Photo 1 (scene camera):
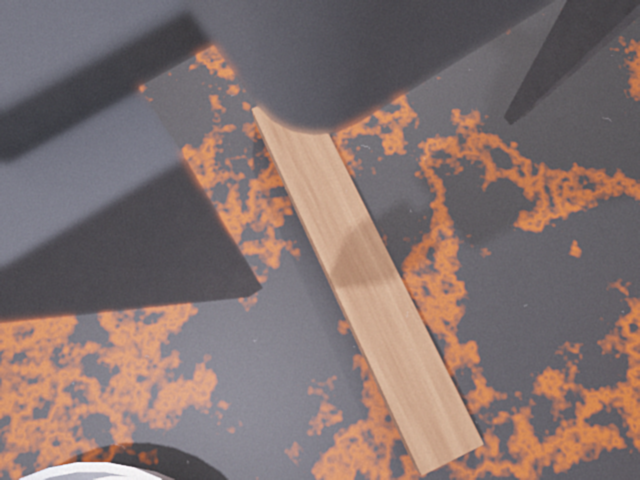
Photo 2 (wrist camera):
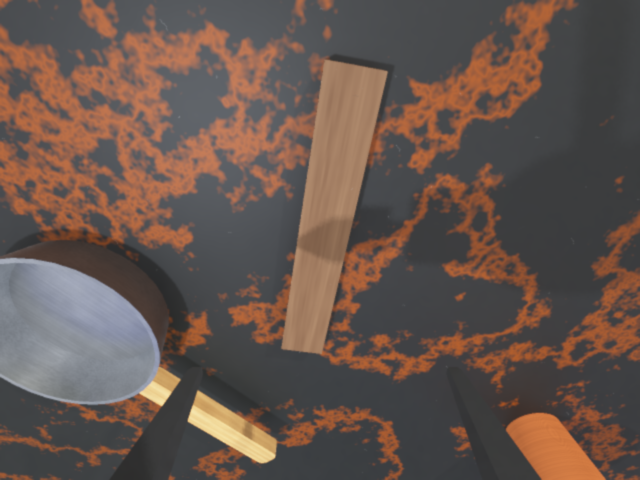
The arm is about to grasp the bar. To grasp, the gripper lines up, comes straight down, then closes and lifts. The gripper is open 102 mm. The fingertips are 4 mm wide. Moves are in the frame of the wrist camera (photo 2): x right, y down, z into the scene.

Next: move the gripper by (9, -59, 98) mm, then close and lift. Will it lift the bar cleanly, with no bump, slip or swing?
Yes.
